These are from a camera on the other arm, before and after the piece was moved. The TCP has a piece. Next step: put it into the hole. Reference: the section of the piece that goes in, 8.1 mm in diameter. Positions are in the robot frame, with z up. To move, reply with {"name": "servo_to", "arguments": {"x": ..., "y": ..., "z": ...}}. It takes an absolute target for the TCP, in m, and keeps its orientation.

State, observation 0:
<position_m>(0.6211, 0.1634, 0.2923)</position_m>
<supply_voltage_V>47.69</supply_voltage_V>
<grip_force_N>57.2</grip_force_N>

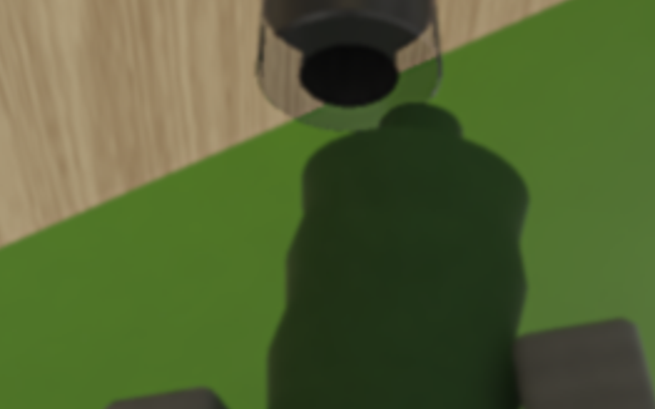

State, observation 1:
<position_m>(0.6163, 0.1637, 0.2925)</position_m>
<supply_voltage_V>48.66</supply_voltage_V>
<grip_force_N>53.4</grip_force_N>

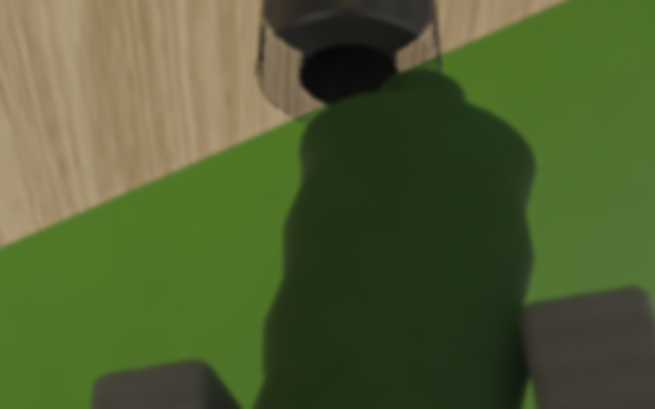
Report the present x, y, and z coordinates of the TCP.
(0.6163, 0.1637, 0.2925)
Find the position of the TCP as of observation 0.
(0.6211, 0.1634, 0.2923)
